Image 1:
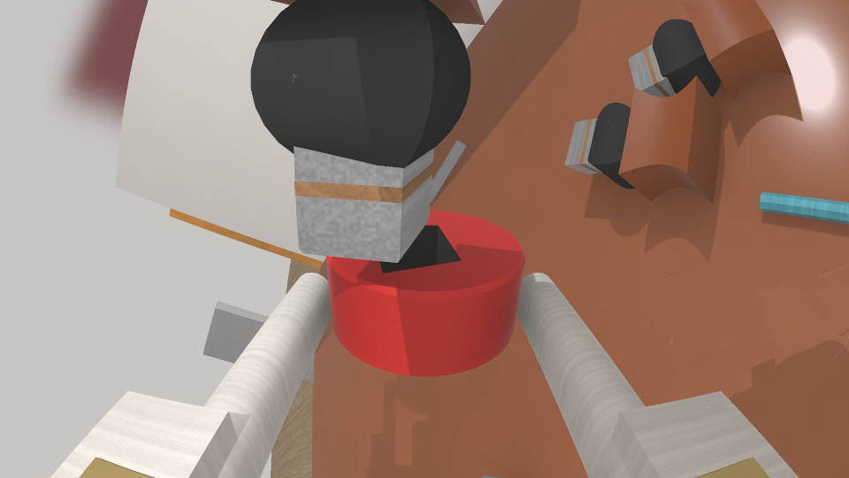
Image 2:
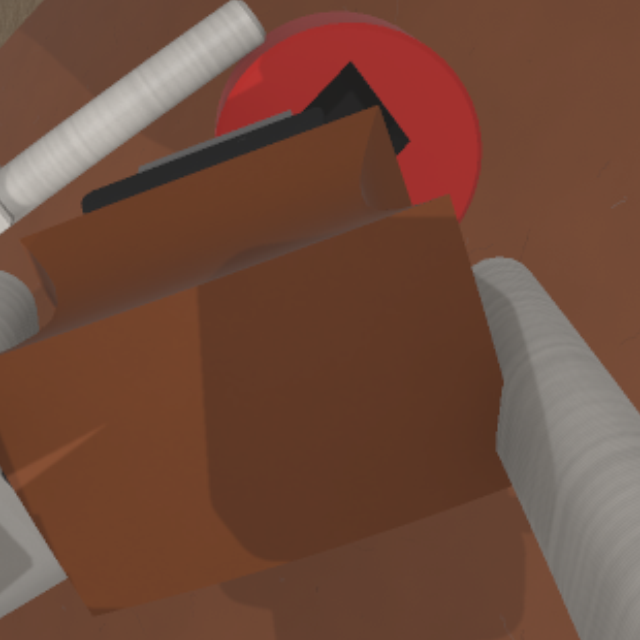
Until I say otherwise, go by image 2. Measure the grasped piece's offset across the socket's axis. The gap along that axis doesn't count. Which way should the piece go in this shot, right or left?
It should go right.
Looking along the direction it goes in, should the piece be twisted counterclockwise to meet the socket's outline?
Yes.
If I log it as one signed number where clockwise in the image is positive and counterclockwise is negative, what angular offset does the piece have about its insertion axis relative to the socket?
27°
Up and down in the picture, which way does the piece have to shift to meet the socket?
Up
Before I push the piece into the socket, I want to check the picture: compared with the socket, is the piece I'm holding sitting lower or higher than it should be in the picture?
lower
